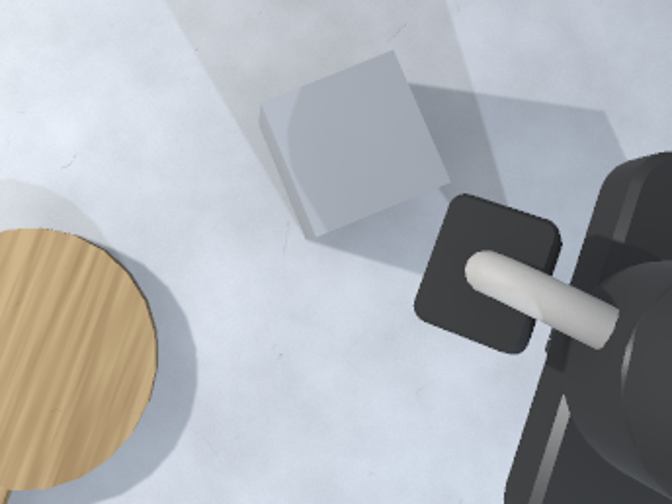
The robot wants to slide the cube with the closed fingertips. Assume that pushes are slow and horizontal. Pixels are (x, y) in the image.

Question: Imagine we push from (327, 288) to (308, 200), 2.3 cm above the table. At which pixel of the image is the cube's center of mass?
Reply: (347, 150)

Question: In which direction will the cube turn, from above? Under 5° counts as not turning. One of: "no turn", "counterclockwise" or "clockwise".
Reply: clockwise
